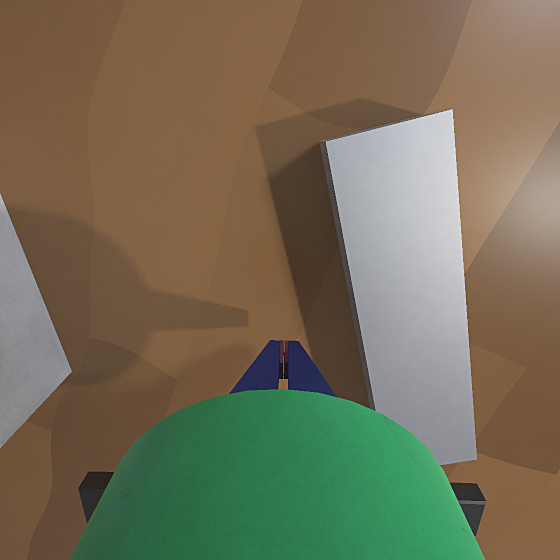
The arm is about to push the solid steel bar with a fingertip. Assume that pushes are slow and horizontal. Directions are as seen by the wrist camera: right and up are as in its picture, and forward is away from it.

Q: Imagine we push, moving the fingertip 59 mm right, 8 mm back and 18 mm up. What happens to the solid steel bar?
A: It slides, and turns clockwise by about 15° (seen from above).
